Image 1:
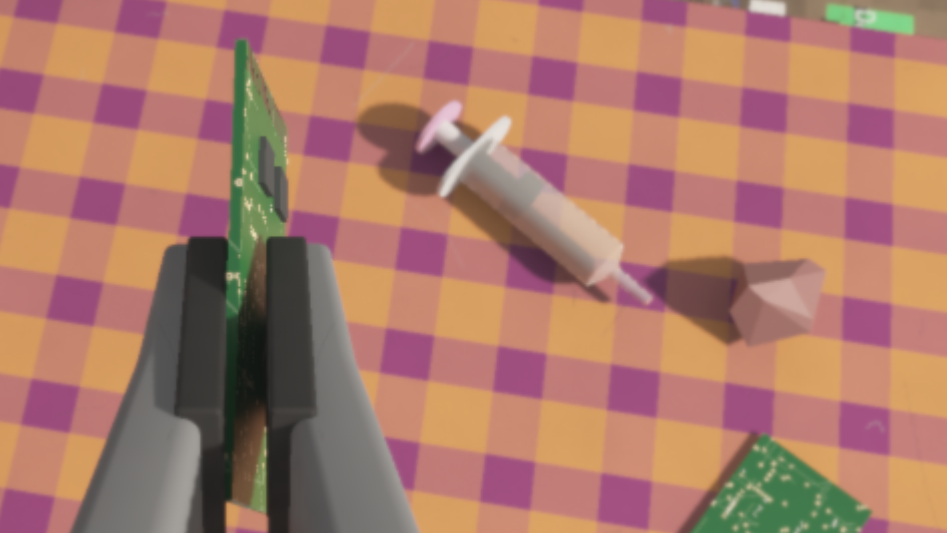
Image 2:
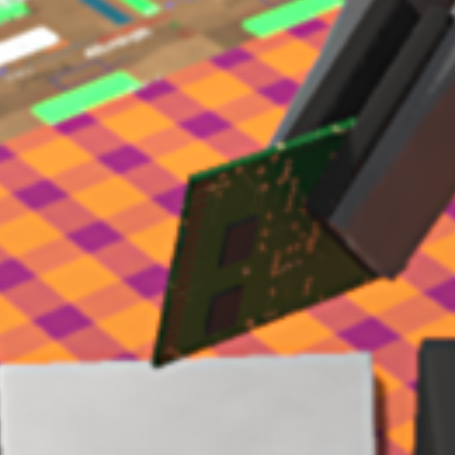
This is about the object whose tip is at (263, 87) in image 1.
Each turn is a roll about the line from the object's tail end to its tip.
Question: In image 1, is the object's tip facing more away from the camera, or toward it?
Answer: Away

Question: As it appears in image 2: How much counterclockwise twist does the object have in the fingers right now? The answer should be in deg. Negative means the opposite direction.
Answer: -9.8

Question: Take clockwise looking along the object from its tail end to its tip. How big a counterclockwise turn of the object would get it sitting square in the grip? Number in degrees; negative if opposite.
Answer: -9.8

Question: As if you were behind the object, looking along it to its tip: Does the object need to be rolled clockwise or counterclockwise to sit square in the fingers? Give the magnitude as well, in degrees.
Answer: Clockwise, 9.8°

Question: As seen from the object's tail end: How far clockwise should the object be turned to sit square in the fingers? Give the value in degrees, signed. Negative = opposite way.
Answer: +9.8
